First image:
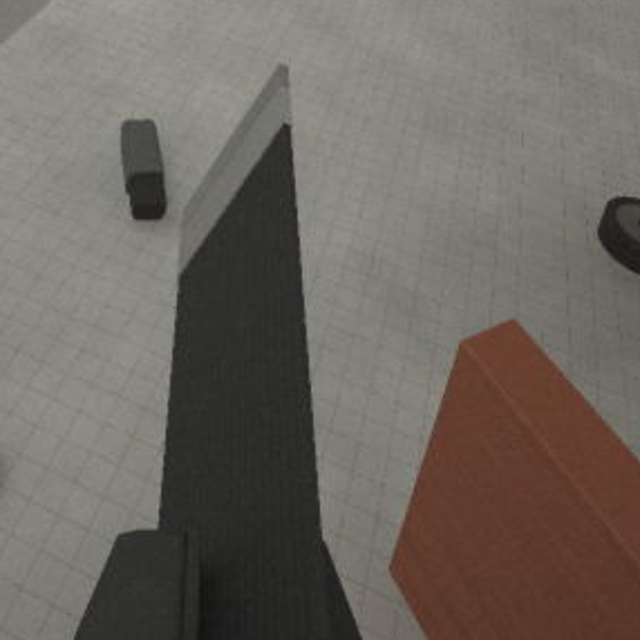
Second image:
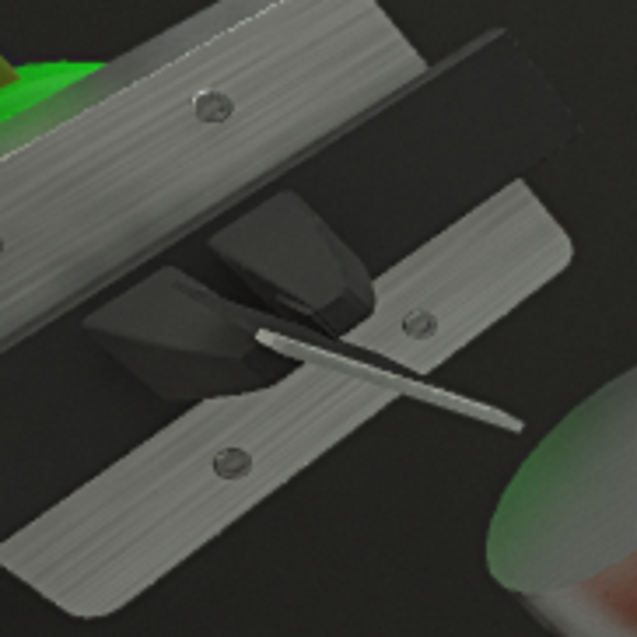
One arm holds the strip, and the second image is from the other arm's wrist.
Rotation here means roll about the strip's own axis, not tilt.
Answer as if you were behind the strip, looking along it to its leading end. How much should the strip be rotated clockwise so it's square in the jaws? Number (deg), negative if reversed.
-26

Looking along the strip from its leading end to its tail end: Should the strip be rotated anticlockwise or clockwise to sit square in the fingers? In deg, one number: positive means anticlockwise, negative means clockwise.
-26

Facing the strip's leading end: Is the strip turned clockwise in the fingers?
No

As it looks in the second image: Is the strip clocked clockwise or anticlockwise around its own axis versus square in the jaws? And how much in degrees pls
26° anticlockwise
